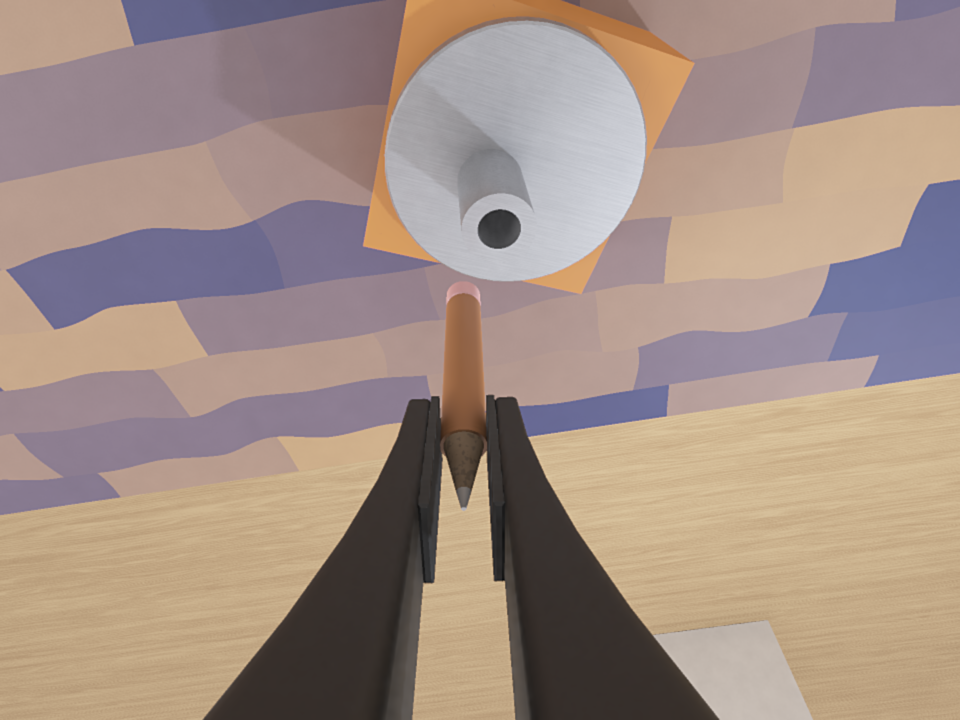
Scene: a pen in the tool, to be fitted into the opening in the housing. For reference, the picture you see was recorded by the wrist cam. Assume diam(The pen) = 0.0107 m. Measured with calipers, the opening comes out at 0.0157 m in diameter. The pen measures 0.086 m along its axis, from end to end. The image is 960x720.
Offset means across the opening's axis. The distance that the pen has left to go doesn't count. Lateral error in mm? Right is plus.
-15.0 mm

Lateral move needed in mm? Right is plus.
15.0 mm

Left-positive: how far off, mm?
15.0 mm

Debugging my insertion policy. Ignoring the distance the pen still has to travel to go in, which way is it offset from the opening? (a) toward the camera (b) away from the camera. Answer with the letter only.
b

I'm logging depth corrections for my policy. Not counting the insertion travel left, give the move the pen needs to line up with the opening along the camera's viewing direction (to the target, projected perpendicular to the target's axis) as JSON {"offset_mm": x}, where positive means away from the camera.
{"offset_mm": -5.5}

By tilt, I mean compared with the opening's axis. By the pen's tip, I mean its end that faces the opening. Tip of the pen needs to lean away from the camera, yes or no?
No

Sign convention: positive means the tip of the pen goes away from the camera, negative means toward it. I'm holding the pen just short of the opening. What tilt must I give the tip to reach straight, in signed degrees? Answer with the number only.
-4.7

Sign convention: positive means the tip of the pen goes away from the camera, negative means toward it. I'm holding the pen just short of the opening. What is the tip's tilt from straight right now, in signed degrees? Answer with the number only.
4.7

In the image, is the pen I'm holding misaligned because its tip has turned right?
Yes

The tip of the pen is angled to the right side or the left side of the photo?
It is angled to the right side.

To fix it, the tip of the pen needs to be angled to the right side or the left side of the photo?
It needs to be angled to the left side.
